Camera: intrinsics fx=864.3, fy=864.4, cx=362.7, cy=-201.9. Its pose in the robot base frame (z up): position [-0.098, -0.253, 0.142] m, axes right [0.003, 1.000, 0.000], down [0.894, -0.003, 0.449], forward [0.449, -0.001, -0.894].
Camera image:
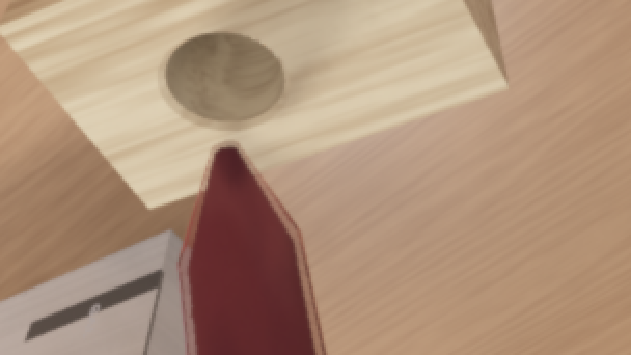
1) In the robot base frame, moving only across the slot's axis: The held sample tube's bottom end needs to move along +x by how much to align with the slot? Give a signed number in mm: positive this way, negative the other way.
-8.5
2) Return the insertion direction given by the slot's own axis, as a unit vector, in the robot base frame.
[0.00, 0.00, -1.00]
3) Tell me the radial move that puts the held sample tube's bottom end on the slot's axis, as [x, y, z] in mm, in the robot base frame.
[-8.5, -0.2, 0.0]
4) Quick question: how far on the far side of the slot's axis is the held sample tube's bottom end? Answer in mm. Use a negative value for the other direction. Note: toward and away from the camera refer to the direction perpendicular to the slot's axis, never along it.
8.3
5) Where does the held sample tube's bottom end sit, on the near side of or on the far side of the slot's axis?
Far side
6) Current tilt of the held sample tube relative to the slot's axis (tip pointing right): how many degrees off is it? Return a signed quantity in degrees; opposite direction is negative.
-17.3
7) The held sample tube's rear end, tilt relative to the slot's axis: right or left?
Right
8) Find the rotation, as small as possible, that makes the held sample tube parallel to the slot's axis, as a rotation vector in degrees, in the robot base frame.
[15, -13, 0]
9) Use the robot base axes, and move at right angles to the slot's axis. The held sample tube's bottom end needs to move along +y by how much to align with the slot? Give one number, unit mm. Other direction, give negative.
-0.2
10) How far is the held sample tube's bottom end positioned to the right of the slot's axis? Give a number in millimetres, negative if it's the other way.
1.9
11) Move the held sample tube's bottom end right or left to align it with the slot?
Left
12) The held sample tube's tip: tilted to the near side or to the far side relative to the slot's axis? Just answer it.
Near side
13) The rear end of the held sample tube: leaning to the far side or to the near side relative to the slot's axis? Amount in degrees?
Far side, 9.8 degrees
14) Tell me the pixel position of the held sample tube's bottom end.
[225, 148]
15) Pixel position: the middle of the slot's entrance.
[224, 83]
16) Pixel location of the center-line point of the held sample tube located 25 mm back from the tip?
[252, 325]
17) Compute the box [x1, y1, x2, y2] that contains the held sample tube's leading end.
[211, 140, 239, 156]
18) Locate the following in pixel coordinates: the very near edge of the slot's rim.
[232, 37]
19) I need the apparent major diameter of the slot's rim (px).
121 px
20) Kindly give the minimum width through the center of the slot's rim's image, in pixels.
89 px
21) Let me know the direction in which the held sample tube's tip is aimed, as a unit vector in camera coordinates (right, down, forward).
[-0.26, -0.62, 0.74]
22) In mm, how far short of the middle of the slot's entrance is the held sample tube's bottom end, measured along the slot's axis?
4.6 mm
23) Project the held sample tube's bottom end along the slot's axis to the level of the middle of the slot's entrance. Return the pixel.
[229, 123]
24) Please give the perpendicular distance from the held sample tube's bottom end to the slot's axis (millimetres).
8.5 mm
